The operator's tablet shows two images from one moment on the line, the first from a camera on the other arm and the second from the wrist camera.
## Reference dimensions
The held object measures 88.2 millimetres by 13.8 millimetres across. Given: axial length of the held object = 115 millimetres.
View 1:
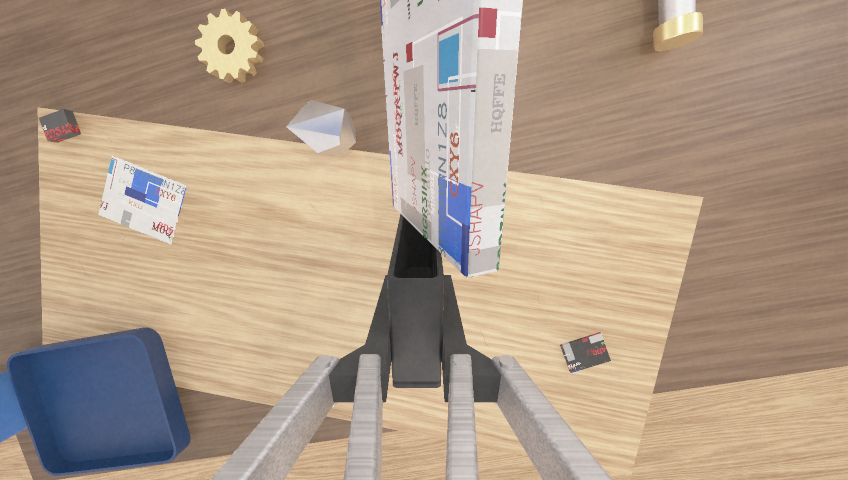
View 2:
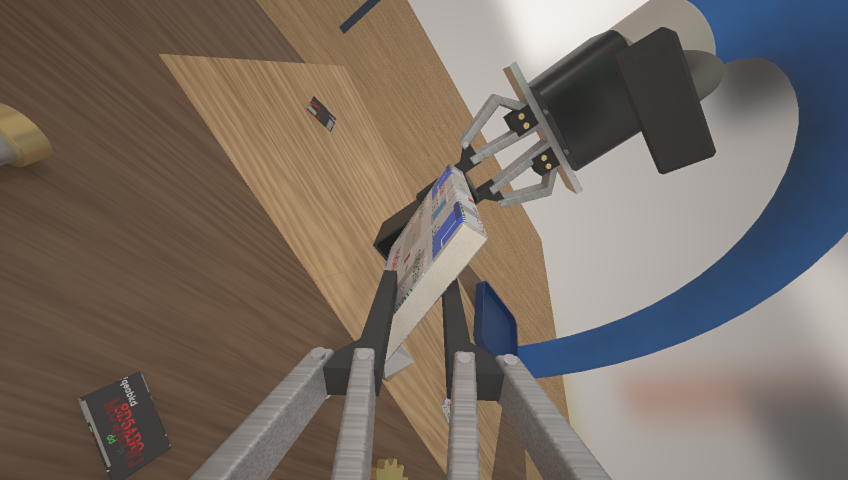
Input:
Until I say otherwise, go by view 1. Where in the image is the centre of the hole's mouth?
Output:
(417, 228)

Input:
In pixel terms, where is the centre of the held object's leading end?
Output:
(433, 231)

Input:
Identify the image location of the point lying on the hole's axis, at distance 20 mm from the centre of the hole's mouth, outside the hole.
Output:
(417, 187)

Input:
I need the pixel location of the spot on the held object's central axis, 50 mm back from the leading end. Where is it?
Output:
(431, 114)

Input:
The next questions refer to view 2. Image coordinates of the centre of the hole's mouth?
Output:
(424, 224)

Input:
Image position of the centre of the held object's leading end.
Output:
(424, 214)

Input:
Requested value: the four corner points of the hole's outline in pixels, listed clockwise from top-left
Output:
(375, 245), (466, 184), (477, 201), (387, 258)

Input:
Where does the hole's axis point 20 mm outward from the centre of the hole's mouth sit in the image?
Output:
(423, 233)

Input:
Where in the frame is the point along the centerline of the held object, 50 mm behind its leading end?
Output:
(422, 241)

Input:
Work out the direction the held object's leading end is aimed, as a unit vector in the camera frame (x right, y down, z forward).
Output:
[0.02, -0.43, 0.90]

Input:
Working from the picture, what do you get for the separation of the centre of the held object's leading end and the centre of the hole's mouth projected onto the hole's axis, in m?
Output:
0.0005 m

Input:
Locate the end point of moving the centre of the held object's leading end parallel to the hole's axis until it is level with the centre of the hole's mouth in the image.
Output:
(424, 214)

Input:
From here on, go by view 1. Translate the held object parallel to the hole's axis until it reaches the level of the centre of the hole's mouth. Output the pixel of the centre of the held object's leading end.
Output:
(433, 232)

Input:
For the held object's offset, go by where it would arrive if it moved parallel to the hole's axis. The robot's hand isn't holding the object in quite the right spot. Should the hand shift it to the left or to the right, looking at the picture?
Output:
It should shift it to the left.

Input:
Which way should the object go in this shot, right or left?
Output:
It should go left.

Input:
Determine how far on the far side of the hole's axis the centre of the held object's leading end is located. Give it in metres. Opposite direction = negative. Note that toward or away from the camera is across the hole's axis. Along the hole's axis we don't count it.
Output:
-0.0045

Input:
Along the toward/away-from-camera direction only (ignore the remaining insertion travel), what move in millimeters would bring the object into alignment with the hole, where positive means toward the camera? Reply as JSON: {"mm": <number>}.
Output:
{"mm": -4.5}

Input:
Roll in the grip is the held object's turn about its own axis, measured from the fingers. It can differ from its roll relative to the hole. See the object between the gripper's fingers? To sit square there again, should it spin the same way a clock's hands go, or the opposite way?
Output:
It should spin the opposite way to a clock's hands, by 31°.

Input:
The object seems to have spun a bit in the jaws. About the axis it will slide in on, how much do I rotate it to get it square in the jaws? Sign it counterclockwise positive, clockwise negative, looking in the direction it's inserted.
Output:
31°

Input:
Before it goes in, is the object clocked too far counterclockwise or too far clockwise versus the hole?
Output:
counterclockwise

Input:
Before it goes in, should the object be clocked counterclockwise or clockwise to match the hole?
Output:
clockwise
